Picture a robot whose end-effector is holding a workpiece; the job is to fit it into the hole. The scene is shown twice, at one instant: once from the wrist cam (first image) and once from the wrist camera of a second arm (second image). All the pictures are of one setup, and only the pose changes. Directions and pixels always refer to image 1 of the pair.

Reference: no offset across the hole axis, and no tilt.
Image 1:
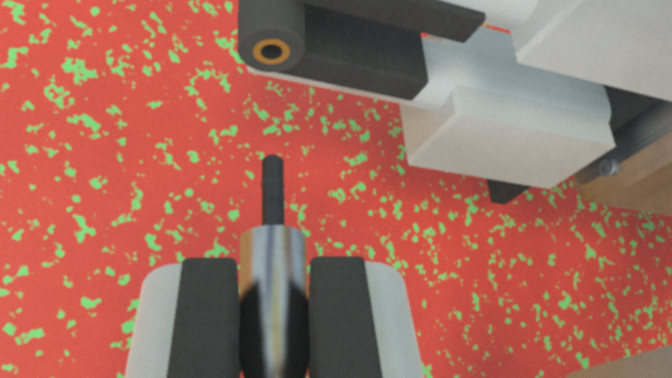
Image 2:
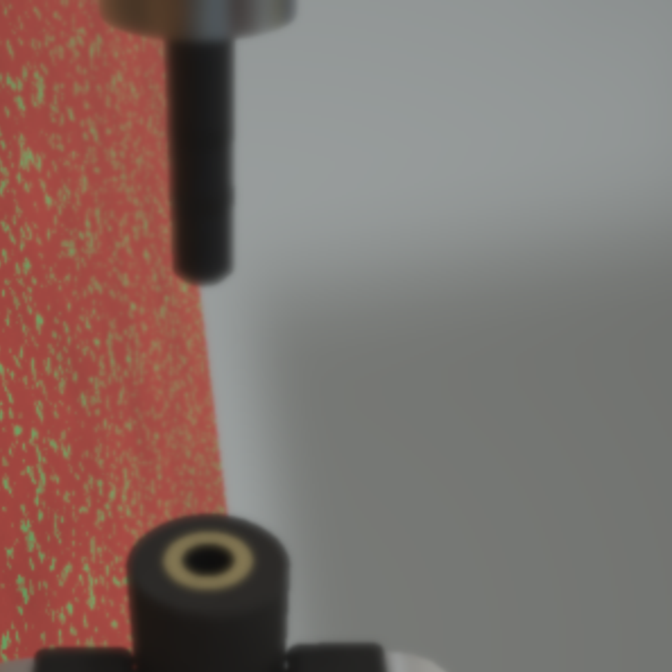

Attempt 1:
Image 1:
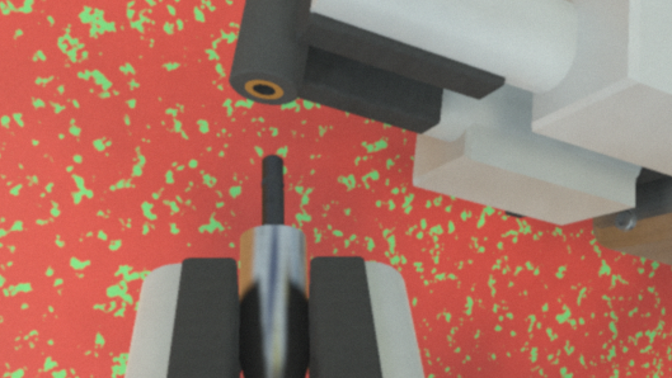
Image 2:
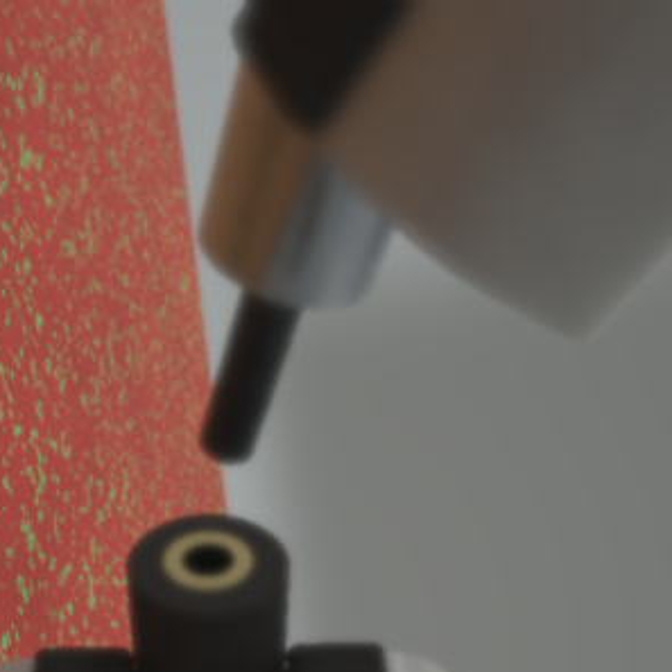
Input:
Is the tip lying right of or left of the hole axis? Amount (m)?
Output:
0.003 m right
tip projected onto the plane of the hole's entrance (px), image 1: [284, 93]
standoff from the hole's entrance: 0.011 m

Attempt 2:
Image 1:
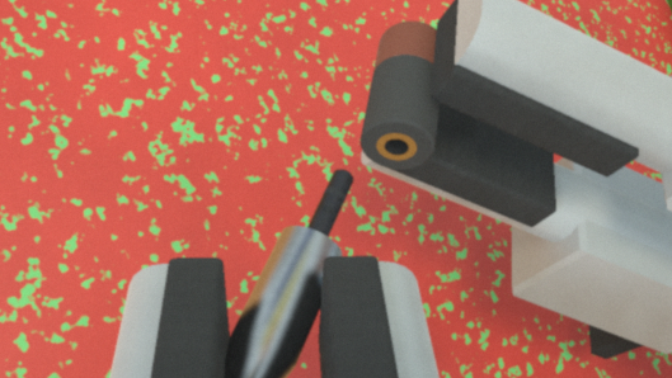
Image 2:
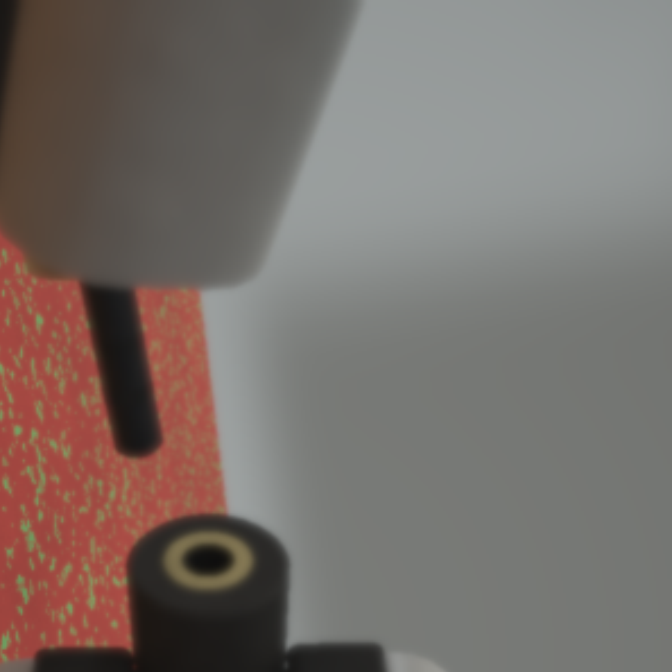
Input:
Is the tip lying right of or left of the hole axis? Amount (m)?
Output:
0.007 m left
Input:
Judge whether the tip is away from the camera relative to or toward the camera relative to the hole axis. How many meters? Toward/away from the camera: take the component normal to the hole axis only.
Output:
0.002 m away
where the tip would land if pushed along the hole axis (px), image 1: [350, 148]
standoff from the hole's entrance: 0.005 m

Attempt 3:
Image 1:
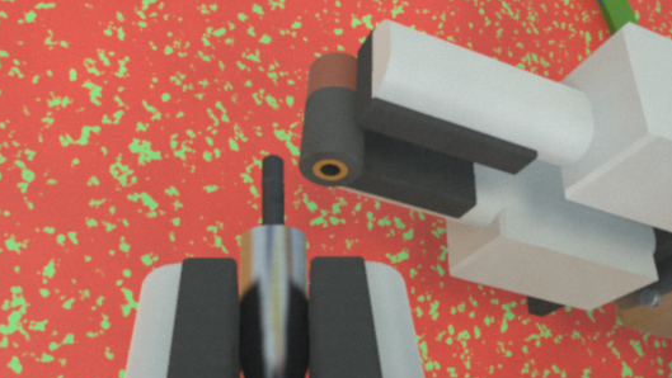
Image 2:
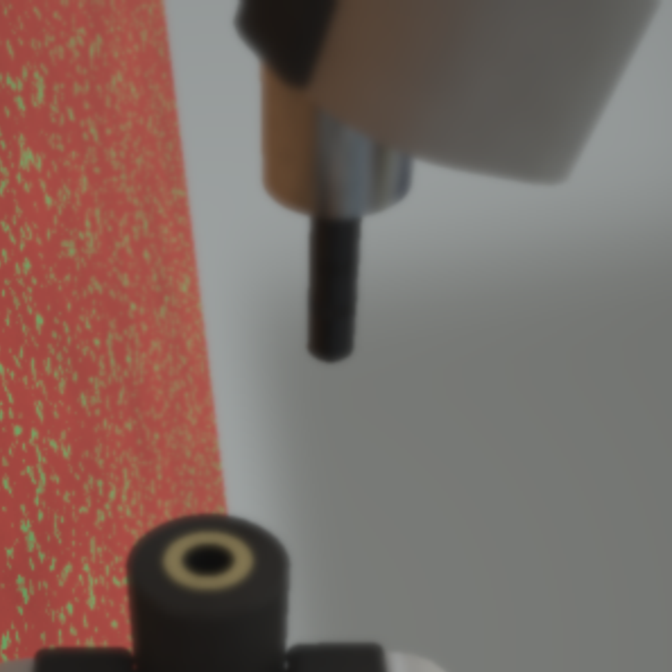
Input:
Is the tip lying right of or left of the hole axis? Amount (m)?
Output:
0.010 m left
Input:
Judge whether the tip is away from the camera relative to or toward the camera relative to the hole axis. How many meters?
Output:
0.013 m toward
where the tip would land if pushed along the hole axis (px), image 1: [278, 116]
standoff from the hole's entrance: 0.009 m

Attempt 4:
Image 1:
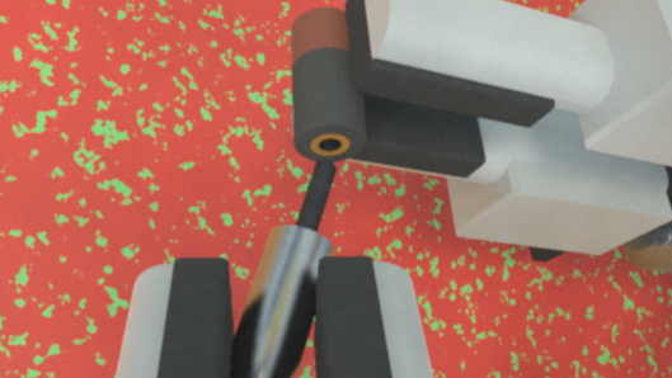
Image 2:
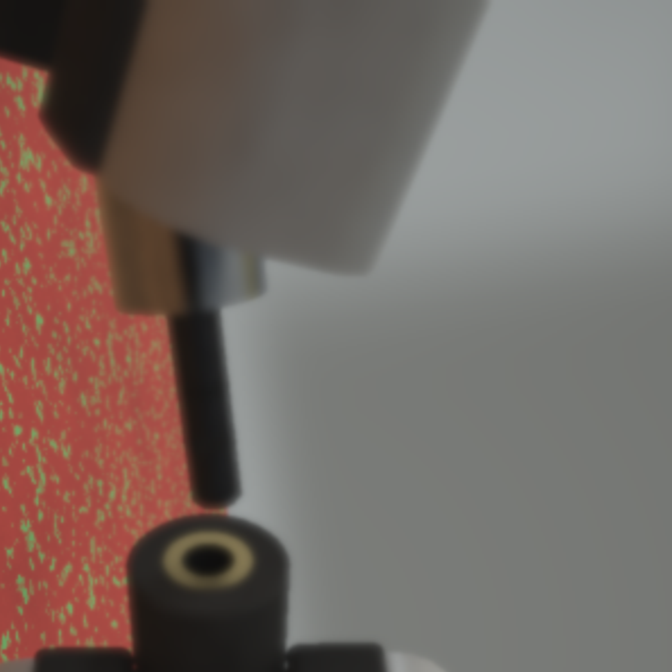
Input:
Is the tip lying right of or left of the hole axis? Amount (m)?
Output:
0.001 m left
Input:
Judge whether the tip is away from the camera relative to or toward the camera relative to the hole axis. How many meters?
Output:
0.001 m toward
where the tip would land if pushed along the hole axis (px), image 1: [325, 141]
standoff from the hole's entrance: 0.004 m
